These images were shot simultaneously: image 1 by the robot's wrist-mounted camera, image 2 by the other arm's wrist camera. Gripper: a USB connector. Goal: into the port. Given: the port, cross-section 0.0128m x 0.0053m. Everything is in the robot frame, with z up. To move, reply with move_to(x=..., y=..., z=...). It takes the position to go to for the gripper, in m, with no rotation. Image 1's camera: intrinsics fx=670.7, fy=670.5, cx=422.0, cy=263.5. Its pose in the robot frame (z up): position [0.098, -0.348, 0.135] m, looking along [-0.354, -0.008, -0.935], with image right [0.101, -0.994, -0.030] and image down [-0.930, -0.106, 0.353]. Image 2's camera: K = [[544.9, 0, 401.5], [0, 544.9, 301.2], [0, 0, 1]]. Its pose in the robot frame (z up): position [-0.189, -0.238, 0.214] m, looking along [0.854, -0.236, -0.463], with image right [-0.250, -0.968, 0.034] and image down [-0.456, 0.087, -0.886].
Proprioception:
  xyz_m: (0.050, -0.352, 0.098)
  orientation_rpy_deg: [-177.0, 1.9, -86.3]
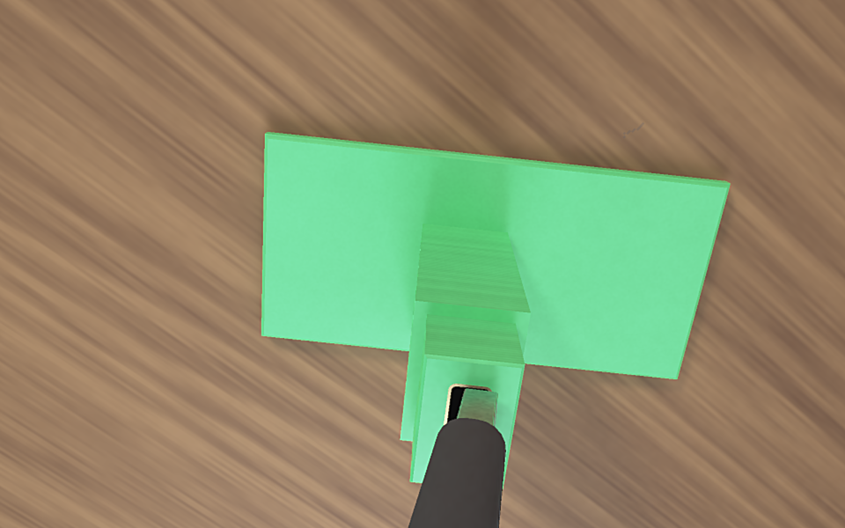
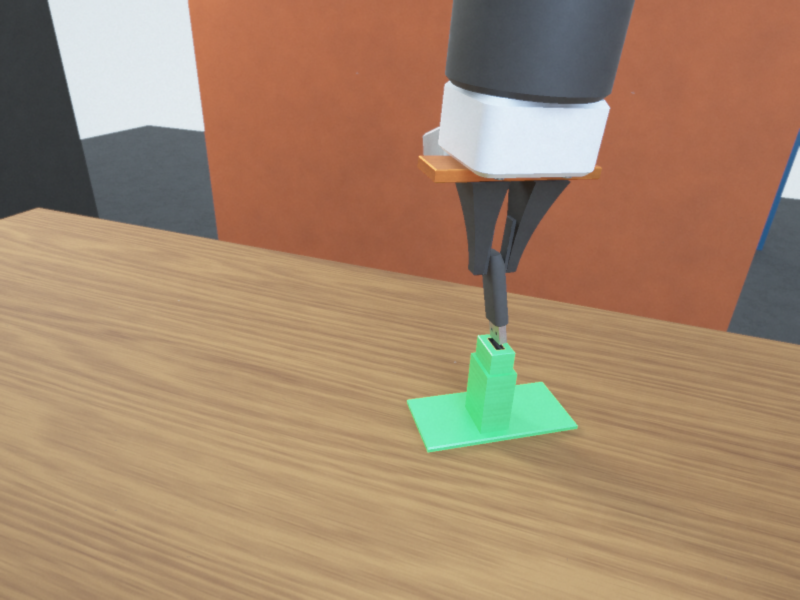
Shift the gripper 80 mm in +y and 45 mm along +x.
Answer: move_to(x=0.095, y=-0.272, z=0.098)
